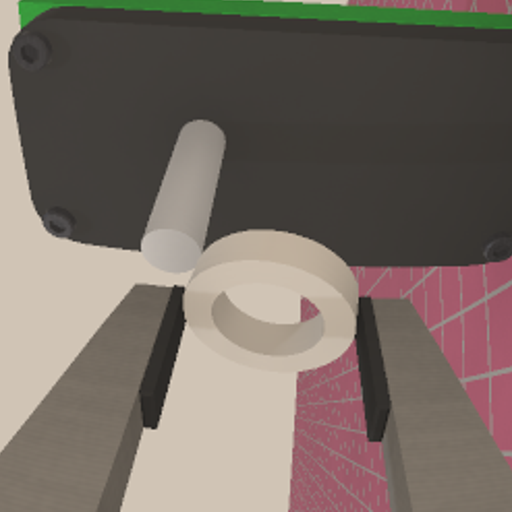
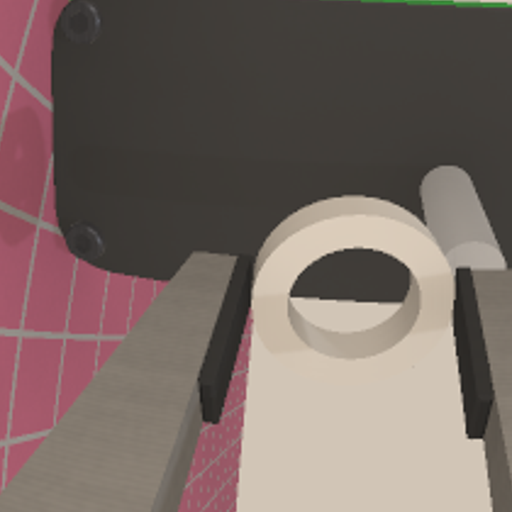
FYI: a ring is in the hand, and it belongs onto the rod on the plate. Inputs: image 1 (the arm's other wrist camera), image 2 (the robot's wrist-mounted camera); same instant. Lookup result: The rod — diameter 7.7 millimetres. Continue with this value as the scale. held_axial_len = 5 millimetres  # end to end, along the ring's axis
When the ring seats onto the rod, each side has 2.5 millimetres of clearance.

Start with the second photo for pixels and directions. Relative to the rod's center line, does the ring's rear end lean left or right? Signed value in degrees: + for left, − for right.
-8
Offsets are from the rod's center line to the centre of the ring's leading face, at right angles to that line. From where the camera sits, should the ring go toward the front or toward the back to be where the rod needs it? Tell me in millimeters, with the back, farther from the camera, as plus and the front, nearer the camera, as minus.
+3.1 mm
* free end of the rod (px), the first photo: (170, 251)
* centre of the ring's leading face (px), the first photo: (275, 289)
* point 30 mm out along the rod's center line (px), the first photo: (113, 462)
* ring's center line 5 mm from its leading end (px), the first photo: (267, 320)
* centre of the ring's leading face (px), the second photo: (349, 281)
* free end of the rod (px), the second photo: (471, 272)
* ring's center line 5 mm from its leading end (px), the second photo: (354, 304)
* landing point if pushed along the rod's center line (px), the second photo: (350, 262)
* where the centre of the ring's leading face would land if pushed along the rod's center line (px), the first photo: (276, 264)
